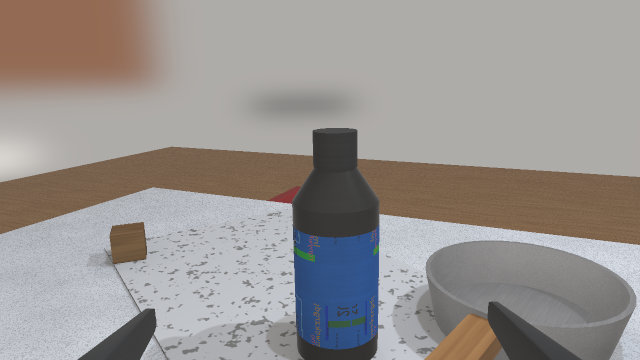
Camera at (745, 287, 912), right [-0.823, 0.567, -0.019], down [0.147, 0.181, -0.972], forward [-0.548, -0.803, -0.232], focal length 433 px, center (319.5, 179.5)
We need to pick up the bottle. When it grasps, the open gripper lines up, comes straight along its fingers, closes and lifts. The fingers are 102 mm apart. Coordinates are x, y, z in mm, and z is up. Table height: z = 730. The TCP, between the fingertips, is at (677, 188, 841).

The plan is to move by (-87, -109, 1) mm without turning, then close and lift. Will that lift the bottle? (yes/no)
no
